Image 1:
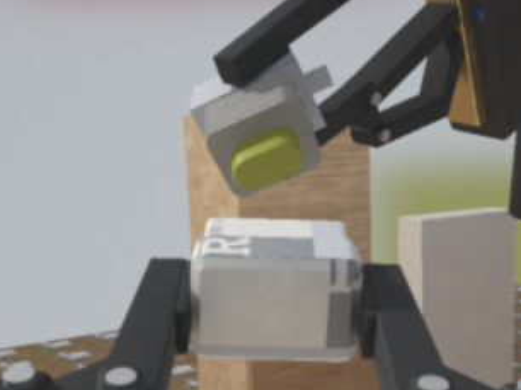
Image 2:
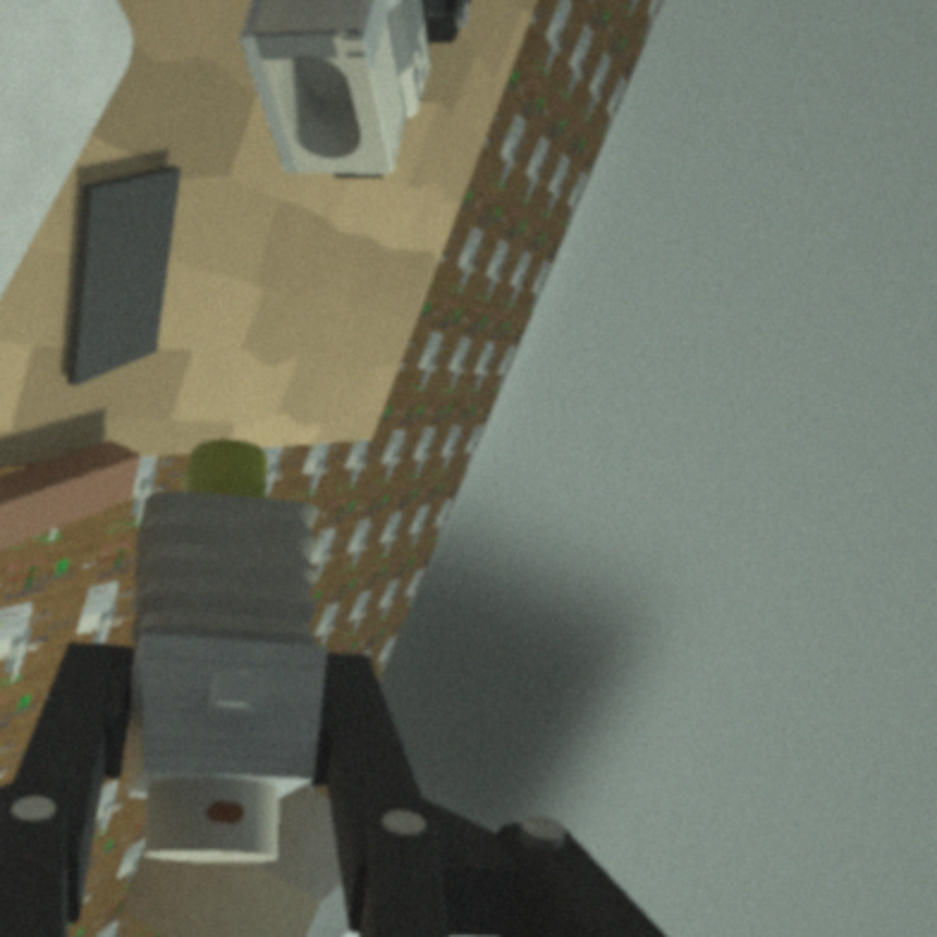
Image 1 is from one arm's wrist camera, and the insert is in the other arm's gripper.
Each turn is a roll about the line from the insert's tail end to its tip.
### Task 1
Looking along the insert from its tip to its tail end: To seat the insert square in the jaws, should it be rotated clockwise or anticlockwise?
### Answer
clockwise

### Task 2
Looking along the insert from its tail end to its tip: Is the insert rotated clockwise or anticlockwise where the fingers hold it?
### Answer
clockwise

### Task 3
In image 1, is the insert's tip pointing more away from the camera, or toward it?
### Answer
toward
